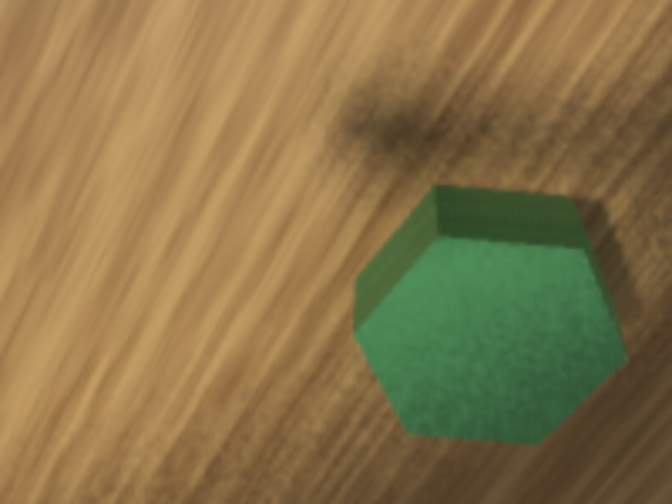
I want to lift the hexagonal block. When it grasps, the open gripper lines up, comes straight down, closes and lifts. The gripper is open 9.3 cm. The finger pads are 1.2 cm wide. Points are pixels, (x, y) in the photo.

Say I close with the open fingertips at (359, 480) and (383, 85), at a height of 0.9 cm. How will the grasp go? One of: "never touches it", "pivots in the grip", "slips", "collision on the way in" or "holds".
slips
